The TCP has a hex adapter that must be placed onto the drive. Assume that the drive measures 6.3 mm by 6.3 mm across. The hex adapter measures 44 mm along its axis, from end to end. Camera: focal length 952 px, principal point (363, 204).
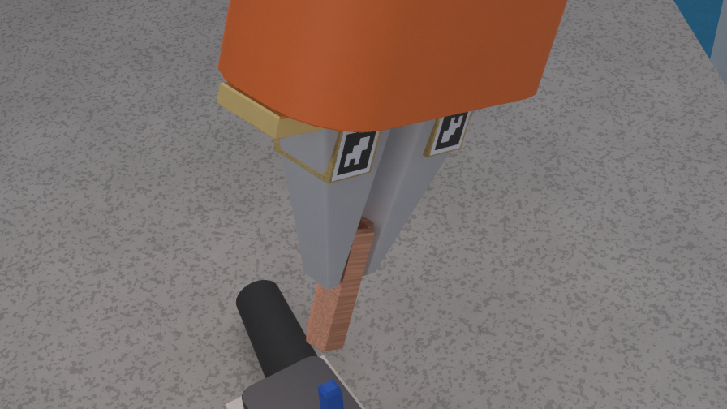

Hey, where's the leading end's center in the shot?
(324, 339)
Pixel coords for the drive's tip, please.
(329, 386)
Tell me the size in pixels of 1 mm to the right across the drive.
2.9
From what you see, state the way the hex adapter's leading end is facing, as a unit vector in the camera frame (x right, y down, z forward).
[-0.23, 0.87, 0.44]
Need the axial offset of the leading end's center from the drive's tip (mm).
24.1
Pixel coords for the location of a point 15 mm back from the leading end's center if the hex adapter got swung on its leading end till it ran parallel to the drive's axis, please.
(320, 308)
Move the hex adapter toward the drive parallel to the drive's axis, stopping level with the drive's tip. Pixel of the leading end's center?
(329, 386)
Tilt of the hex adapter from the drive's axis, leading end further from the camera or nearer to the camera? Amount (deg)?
12.3° nearer
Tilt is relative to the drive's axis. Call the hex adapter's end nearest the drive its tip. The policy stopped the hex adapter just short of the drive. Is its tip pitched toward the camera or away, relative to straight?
Its tip is pitched toward the camera.
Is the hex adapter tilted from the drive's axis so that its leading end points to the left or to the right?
left
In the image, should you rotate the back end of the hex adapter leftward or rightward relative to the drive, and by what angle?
Leftward, 17.3°
